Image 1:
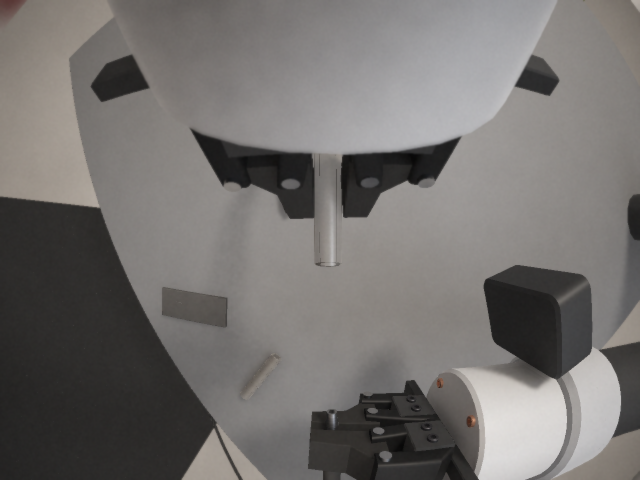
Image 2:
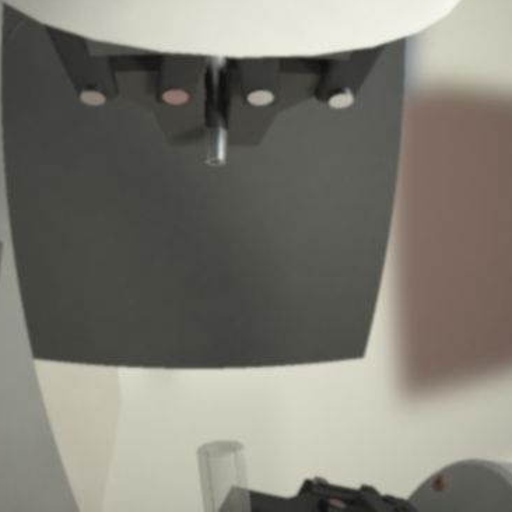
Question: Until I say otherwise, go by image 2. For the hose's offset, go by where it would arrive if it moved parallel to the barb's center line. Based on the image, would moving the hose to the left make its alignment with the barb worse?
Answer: No
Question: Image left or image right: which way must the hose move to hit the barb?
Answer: Image left
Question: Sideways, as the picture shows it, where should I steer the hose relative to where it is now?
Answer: Further left
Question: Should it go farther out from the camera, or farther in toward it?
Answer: Farther in toward the camera, 0.9 mm.
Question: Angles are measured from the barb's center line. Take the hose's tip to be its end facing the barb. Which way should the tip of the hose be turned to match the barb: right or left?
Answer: Right
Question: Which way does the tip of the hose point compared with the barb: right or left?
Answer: Left
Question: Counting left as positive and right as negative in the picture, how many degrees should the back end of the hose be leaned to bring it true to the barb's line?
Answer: 6°
